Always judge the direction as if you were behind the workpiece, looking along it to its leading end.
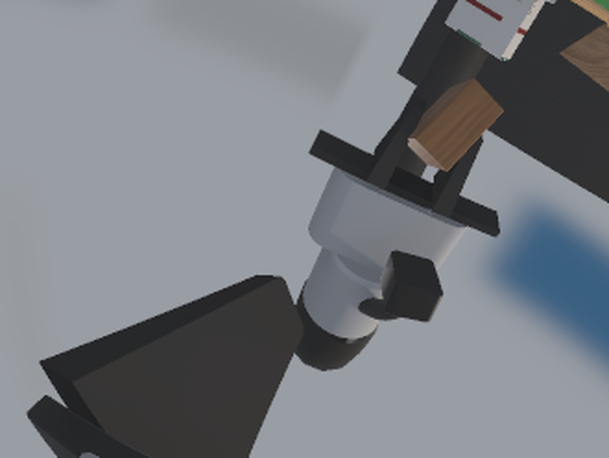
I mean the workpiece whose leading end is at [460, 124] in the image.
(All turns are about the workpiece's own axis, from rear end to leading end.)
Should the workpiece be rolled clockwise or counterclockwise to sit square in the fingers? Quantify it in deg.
Clockwise, 19°
